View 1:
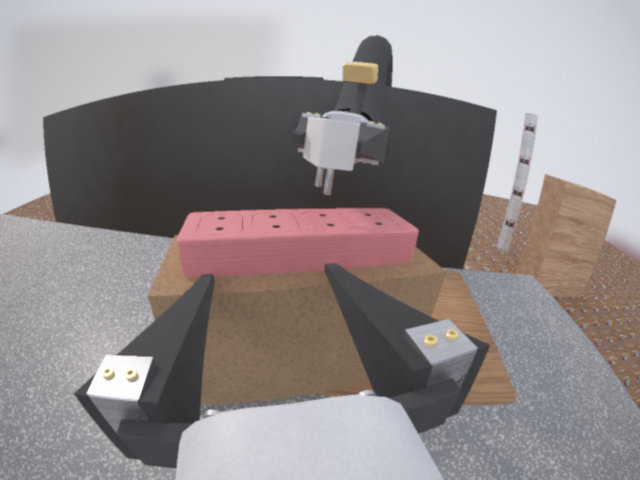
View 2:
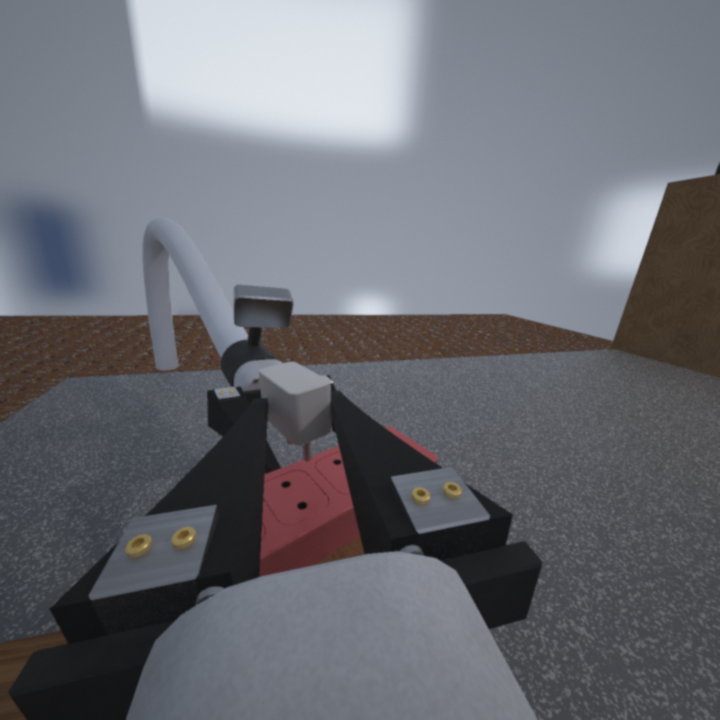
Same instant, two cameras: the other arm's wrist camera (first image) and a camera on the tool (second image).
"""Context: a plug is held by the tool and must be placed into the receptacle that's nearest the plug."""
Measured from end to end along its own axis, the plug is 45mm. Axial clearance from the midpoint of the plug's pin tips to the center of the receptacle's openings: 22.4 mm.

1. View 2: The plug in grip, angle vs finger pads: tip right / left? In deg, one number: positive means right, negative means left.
0.0
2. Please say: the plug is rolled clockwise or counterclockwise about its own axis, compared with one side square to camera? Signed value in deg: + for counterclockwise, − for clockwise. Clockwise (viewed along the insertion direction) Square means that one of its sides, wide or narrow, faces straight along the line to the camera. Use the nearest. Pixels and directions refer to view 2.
26.6
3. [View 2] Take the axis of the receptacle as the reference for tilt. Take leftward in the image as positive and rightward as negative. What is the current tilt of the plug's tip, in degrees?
-3.5°
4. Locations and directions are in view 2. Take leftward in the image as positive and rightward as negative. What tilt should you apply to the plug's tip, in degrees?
3.5°
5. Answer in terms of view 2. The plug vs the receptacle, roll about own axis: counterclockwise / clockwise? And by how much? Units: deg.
Counterclockwise, 1.3°
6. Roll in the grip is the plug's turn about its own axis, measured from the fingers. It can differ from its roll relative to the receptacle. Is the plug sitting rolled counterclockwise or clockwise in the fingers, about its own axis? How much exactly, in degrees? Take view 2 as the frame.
Counterclockwise, 26.8°
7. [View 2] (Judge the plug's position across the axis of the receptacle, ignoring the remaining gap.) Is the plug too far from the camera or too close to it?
Too far from the camera, by 8 mm.
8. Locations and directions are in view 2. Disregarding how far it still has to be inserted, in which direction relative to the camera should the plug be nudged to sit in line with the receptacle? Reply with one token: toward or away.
toward
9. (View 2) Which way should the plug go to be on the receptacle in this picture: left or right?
left
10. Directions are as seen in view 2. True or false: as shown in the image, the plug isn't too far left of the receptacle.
True
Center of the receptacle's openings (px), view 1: (326, 219)
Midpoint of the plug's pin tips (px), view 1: (322, 190)
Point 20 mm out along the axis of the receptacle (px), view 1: (328, 191)
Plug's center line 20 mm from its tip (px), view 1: (326, 159)
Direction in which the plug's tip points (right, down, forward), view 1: [-0.13, 0.90, 0.41]
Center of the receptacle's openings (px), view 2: (293, 494)
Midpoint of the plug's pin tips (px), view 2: (298, 450)
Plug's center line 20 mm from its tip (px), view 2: (296, 418)
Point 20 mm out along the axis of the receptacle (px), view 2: (293, 464)
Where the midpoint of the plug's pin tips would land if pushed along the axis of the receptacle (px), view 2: (299, 483)
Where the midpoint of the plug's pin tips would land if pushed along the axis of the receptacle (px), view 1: (319, 222)
